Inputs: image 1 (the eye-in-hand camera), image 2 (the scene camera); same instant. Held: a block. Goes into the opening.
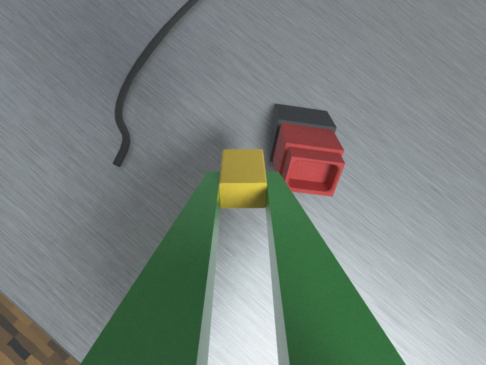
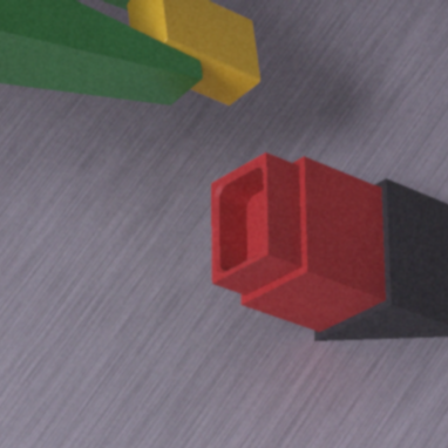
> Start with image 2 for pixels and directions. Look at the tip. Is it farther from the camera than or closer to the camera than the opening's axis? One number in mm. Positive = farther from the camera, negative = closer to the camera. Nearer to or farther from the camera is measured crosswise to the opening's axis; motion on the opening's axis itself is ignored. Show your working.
Image 2: tip at (240, 63), opening at (239, 218)
Image 1: tip at (242, 160), opening at (313, 177)
Let g be the gap along the axis, d the offset away from image 2's camera, and s the offset downward in image 2
s ≈ -37.7 mm
In image 2 it looks 13.6 mm out along the axis: 0.82 g + 0.58 d + 0.02 s = 13.6
In image 1 it looks -30.8 mm across the axis (right is positive): -0.92 d + 0.4 s = -30.8
Solving: g = 5.4 mm, d = 17.1 mm
Answer: 17.1
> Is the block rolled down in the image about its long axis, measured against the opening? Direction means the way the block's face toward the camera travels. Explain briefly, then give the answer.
Across its tip, its midline runs from (224, 75) to (257, 49)
Matched to the opening, that would run from (223, 72) to (257, 53)
So it's rolled about 8° up in the image
Answer: no
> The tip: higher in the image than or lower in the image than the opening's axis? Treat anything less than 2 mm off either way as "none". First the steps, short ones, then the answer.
Tip at (240, 63), opening at (239, 218)
Gap along the axis ≈ 5.6 mm
Pushed straight in, it lands at (256, 70)
Its miss has a component of 144.0 px up in the image
Scale that way ≈ 3.82 px/mm
Offset = 144.0 / 3.82 = 37.7 mm
Answer: higher
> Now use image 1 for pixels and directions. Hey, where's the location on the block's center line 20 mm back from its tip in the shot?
(242, 181)
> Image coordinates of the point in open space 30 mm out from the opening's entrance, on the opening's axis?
(324, 211)
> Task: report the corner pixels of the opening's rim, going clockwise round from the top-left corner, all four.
(294, 160), (340, 166), (330, 193), (287, 187)
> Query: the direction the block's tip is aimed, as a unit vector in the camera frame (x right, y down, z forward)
[0.00, -0.55, 0.84]
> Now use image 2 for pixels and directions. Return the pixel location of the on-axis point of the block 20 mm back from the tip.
(181, 36)
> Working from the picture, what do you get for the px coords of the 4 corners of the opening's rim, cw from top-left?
(216, 187), (260, 162), (262, 249), (217, 273)
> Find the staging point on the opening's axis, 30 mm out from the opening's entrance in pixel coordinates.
(147, 183)
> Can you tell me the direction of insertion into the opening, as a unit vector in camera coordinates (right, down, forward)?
[0.70, 0.23, 0.68]
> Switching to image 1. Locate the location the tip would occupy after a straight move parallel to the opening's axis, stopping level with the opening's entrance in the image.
(242, 155)
